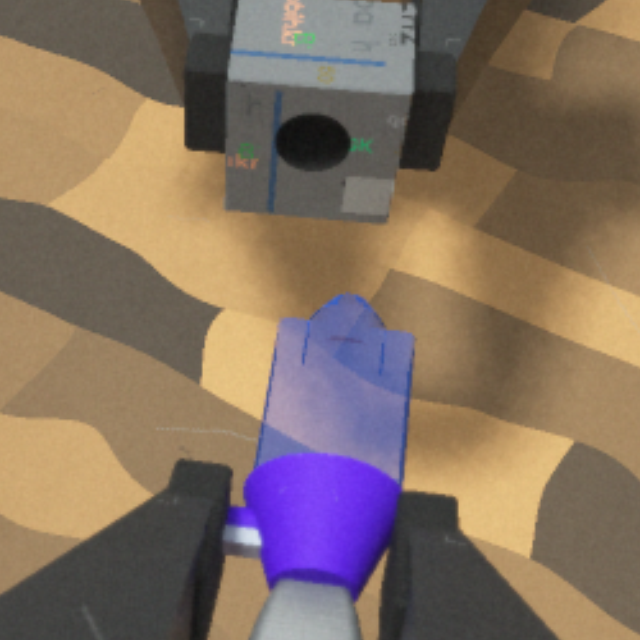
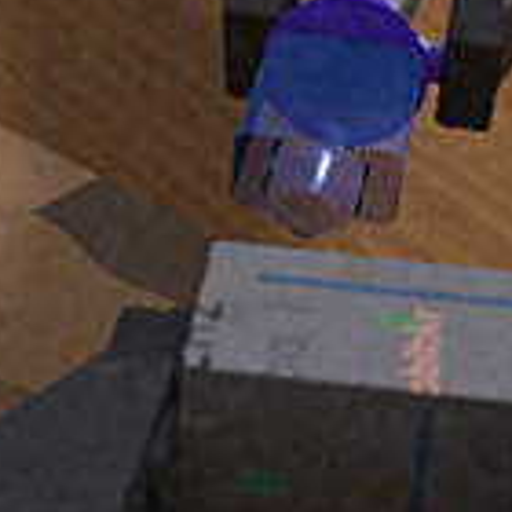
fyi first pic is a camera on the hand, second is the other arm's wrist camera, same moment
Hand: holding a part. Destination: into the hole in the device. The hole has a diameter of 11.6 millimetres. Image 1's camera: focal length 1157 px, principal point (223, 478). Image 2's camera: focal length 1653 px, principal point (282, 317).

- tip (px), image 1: (349, 307)
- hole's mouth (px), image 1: (312, 143)
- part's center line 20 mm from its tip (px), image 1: (334, 420)
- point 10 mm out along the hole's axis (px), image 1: (308, 191)
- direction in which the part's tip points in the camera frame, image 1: [0.15, -0.82, 0.55]
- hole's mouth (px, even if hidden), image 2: (359, 359)
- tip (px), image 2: (306, 214)
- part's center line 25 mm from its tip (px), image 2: (336, 102)
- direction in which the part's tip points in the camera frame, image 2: [-0.15, 0.57, -0.80]
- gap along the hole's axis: 29.4 mm
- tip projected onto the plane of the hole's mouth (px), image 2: (278, 370)
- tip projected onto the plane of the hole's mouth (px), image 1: (358, 157)

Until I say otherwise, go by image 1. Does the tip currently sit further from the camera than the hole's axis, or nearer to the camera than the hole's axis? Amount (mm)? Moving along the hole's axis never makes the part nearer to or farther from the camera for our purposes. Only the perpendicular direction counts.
2.4 mm further

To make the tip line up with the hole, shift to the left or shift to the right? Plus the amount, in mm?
7.1 mm left

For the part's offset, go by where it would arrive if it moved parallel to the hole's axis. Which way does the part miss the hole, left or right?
right

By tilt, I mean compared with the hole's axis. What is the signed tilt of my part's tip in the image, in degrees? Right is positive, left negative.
3°

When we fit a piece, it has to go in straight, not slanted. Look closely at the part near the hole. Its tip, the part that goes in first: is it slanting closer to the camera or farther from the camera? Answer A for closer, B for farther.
B

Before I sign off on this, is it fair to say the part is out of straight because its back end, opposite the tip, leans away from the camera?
No

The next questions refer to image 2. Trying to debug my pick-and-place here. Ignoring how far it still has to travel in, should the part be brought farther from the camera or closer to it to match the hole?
Closer

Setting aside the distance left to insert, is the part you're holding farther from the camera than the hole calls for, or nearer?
Farther
